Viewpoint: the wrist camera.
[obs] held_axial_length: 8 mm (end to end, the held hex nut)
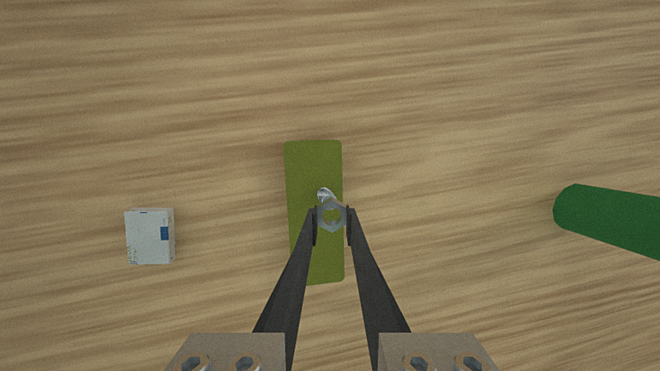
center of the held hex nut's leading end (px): [331, 212]
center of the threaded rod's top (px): [329, 202]
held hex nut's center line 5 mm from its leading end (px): [331, 214]
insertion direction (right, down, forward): [-0.17, -0.18, 0.97]
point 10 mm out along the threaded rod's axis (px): [332, 206]
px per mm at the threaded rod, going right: 1.6
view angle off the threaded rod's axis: 17°
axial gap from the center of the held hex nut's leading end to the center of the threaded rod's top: 7 mm
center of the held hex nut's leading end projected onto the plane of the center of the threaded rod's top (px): [329, 208]
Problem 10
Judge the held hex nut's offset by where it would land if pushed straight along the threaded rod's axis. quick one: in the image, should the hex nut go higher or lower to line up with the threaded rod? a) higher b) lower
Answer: a
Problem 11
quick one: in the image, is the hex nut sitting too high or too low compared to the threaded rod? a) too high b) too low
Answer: b
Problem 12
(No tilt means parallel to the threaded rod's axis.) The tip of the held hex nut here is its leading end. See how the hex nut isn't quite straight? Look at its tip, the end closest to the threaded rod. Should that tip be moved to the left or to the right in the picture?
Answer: Left
